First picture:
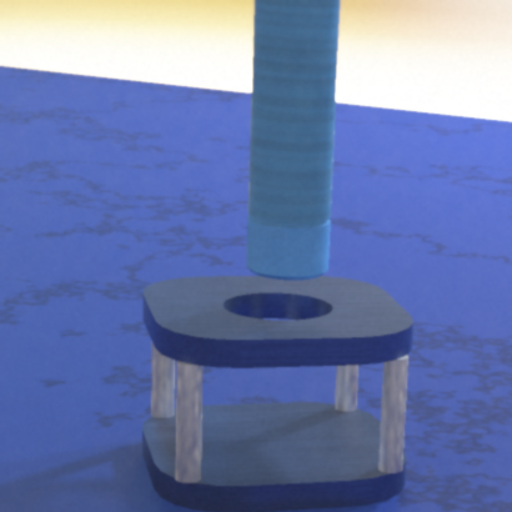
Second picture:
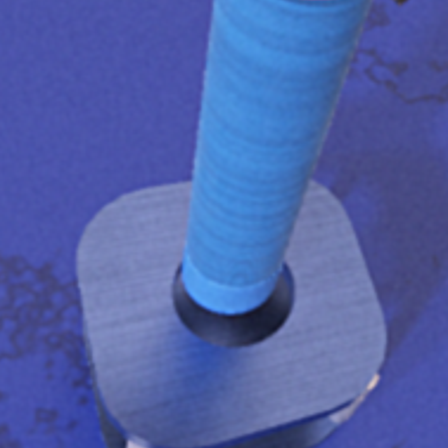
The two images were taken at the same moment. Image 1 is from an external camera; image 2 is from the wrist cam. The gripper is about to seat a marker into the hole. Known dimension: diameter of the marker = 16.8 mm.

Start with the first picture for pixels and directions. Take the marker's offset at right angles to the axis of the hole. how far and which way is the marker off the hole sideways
1.7 mm right
